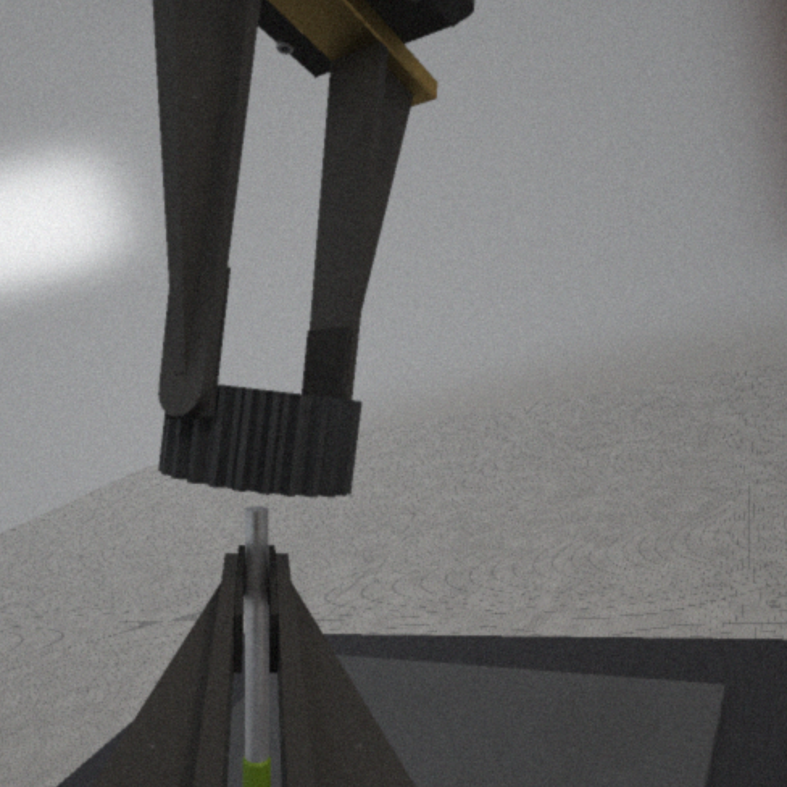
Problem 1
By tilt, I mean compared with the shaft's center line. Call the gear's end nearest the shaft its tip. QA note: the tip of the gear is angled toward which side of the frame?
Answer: Left
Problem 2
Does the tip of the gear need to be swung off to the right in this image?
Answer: Yes.
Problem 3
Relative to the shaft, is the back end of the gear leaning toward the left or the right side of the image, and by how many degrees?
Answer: Toward the right side, 7 degrees
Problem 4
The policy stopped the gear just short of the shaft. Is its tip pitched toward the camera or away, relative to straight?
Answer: Its tip is pitched toward the camera.
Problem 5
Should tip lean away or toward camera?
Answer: away
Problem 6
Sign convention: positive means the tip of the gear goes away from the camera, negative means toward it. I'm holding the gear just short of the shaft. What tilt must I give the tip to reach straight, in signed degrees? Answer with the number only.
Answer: 2
